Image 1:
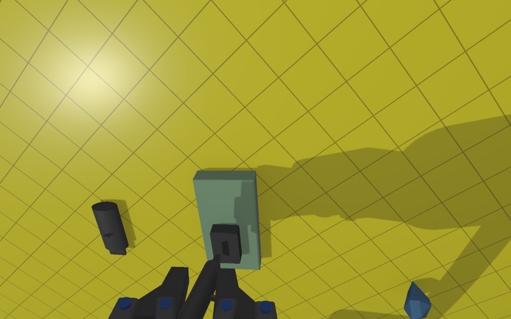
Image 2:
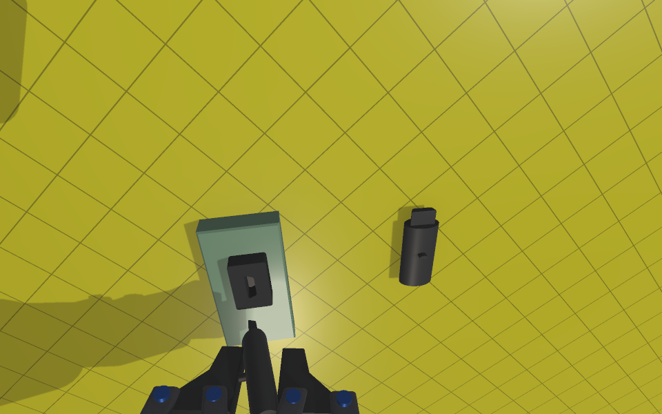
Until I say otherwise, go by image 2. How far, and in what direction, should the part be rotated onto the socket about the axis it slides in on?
7 degrees counterclockwise
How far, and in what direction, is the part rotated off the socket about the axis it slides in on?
7 degrees clockwise
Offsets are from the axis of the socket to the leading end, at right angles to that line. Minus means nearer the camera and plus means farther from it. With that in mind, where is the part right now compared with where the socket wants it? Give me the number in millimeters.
+6.8 mm
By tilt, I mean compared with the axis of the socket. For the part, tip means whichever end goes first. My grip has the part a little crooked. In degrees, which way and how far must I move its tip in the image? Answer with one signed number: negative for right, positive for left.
-9°
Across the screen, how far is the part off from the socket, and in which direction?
1.6 mm to the right
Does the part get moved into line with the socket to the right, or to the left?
left
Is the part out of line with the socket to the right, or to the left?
right
